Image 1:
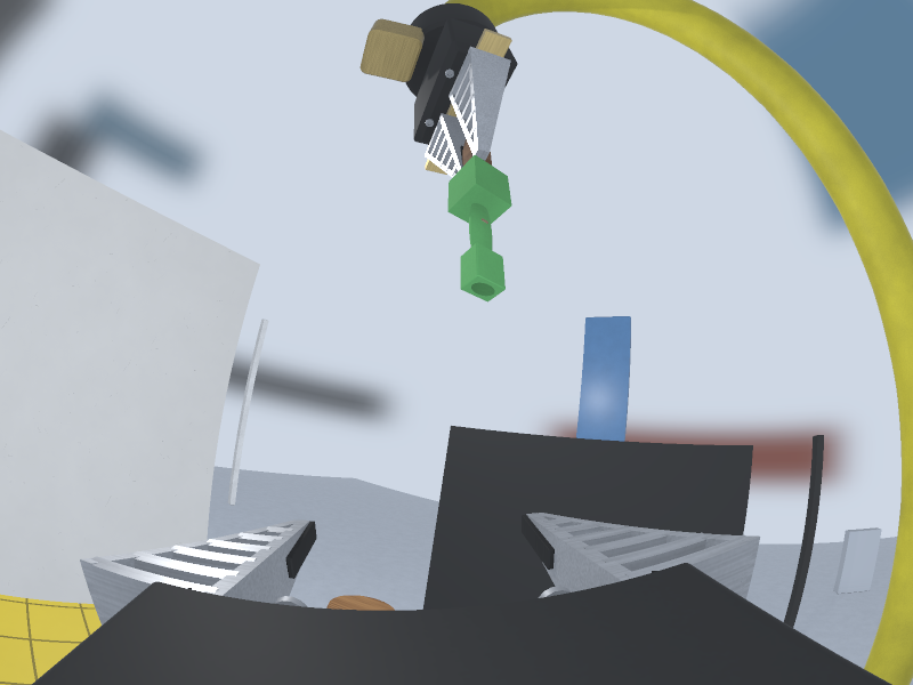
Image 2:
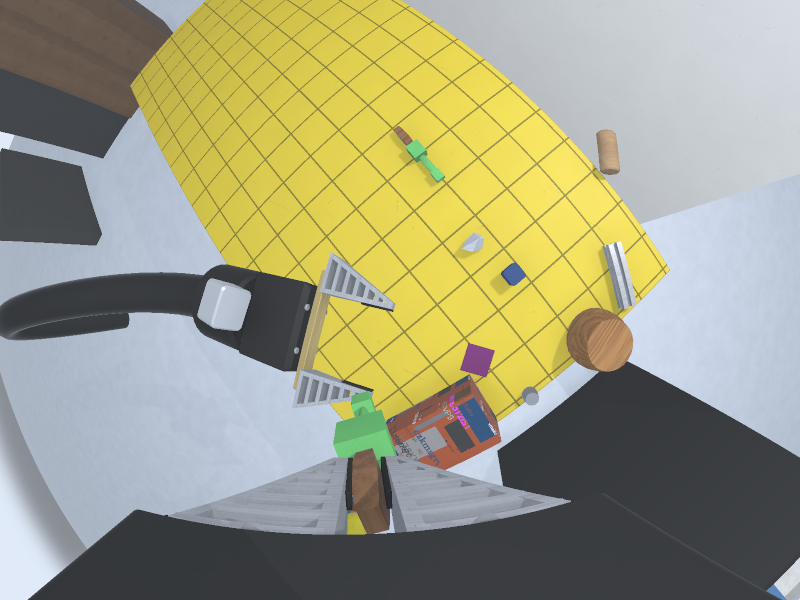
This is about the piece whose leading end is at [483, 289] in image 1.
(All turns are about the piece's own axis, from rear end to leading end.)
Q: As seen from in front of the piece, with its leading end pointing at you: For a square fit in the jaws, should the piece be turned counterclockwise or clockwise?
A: Counterclockwise
